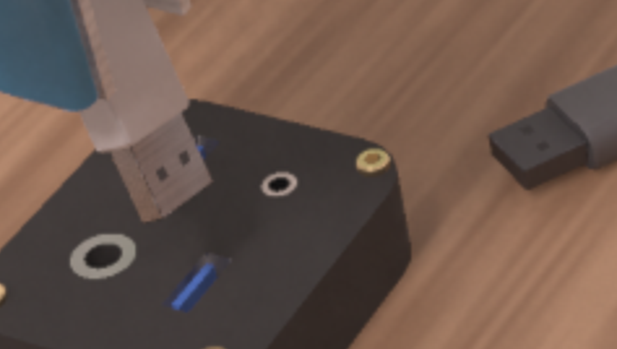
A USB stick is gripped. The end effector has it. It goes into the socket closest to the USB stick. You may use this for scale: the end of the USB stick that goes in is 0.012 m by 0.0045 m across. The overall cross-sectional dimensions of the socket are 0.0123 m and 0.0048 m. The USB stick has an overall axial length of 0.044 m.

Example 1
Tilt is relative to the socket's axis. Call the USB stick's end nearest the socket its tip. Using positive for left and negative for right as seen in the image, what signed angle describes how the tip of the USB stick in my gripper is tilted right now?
-10.6°

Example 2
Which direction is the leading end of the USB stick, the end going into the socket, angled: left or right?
right

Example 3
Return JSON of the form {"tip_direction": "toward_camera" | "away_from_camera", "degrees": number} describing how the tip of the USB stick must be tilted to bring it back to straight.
{"tip_direction": "away_from_camera", "degrees": 25.8}

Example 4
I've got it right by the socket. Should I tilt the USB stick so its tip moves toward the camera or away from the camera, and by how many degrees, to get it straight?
Tip away from the camera, 25.8°

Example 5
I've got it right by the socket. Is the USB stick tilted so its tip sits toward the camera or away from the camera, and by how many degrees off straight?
Tip toward the camera, 25.8°
